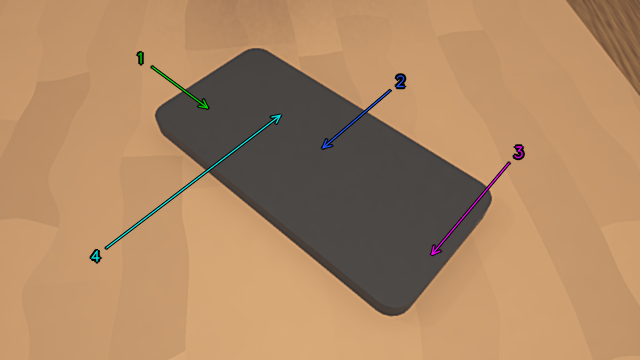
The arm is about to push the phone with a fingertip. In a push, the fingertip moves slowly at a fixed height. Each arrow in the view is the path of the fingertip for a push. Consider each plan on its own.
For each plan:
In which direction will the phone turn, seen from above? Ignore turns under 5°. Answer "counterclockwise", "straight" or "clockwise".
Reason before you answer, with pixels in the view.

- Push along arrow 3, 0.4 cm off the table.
Center of mass: [311, 157]
Path: [509, 163] to [431, 254]
Looking along the push, its line passes 6.3 cm left of the center of mass.
Pushing on the left turns it clockwise.
Answer: clockwise

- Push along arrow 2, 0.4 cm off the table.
Center of mass: [311, 157]
Path: [390, 90] to [323, 147]
The line of the push goes through the center of mass.
That leaves almost no lever to turn it.
Answer: straight
